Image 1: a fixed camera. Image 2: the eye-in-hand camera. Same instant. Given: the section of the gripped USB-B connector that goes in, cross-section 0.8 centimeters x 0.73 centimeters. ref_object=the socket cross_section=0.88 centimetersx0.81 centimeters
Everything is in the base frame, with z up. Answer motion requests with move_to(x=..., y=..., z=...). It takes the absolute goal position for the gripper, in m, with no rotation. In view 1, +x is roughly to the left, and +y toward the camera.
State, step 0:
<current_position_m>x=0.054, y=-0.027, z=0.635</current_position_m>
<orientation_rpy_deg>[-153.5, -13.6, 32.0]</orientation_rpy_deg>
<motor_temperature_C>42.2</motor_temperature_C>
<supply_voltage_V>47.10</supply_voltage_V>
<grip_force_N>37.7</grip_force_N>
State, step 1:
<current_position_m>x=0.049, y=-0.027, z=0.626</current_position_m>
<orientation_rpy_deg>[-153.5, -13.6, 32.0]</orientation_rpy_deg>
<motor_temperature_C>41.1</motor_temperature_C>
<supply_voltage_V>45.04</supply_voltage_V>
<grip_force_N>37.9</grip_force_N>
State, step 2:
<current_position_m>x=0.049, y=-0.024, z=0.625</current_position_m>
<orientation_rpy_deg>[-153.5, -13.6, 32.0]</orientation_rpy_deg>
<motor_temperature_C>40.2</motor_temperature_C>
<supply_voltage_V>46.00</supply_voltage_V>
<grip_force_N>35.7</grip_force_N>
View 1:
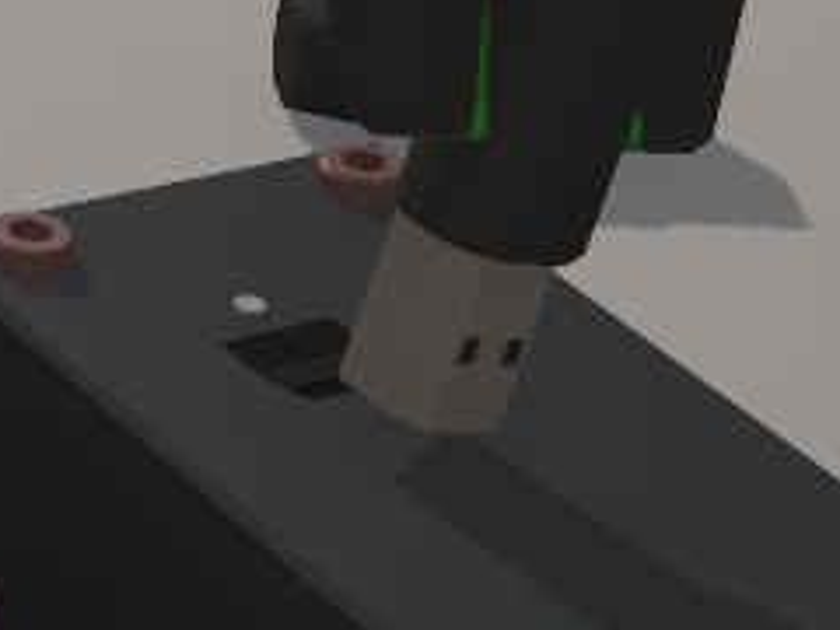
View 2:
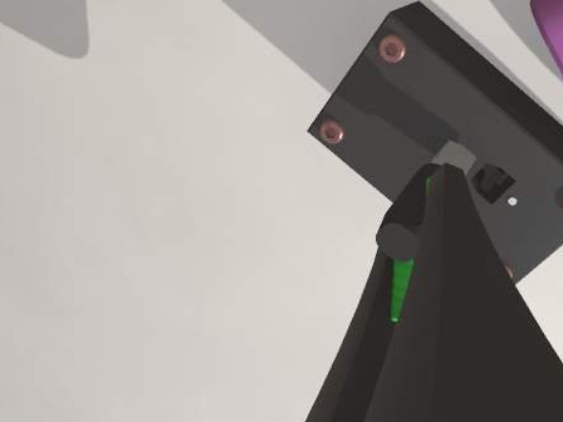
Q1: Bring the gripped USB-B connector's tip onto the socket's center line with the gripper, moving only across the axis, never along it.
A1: move_to(x=0.055, y=-0.033, z=0.625)
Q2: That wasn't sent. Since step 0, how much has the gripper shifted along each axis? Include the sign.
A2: x=-0.005, y=0.003, z=-0.010
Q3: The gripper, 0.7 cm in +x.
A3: move_to(x=0.056, y=-0.024, z=0.625)
